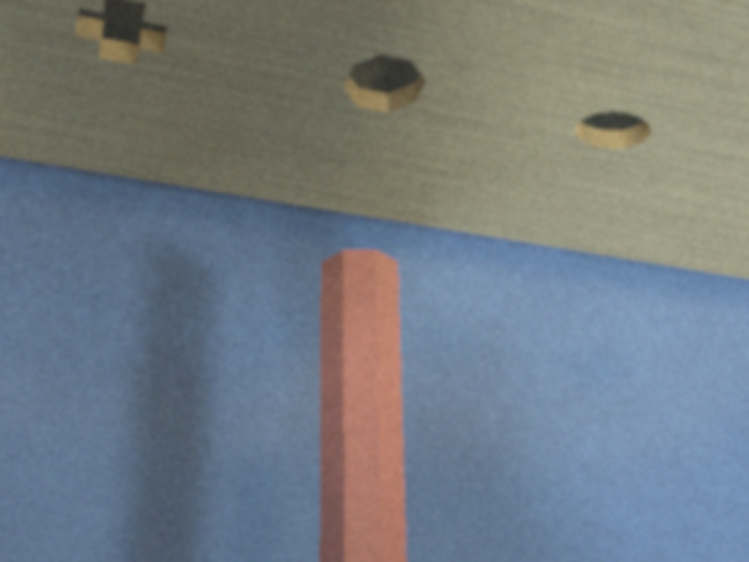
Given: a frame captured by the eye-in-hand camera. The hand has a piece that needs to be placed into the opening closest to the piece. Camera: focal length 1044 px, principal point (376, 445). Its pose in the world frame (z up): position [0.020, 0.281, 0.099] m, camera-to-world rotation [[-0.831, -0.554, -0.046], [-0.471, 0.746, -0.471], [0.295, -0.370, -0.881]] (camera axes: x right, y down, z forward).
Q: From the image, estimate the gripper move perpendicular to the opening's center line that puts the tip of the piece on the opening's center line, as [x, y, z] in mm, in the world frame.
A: [-2.5, -1.5, -0.3]
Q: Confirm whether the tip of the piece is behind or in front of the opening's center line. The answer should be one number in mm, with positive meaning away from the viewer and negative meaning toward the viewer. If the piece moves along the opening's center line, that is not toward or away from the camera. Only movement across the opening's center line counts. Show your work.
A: Tip at (359, 270), opening at (384, 84)
Gap along the axis ≈ 21.4 mm
Pushed straight in, it lands at (356, 75)
Its miss has a component of 9.0 px toward the viewer
Scale that way ≈ 7.42 px/mm
Offset = 9.0 / 7.42 = 1.2 mm
=> -1.2
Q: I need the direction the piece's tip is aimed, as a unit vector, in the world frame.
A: [0.51, -0.86, 0.00]
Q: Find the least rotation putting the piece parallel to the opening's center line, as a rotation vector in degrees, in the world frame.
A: [0, 0, 0]
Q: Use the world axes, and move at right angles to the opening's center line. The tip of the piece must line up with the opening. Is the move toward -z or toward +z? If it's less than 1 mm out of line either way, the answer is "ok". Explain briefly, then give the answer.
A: Move to the right ≈ 2.6 mm, along [-0.82, -0.49, 0.30]
Move away from the viewer ≈ 1.2 mm, along [-0.26, -0.16, -0.95]
z: 2.6 × 0.3 + 1.2 × -0.95 = -0.4 mm
=> ok
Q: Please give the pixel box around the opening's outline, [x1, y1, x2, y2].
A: [344, 55, 424, 111]
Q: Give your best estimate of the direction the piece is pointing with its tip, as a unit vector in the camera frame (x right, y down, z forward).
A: [-0.02, -0.92, 0.39]
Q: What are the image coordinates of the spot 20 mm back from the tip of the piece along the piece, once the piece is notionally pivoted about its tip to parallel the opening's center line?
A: (362, 487)
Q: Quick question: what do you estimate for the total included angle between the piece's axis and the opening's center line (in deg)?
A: 0°
